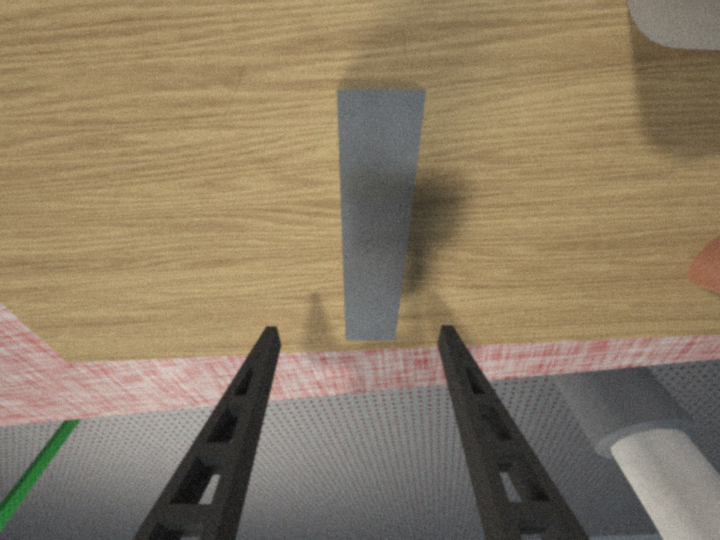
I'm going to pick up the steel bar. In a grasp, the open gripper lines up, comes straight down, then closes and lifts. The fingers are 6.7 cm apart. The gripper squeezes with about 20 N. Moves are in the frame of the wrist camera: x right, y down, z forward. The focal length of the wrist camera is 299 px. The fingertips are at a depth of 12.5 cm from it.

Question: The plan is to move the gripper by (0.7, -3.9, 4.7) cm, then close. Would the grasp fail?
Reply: No
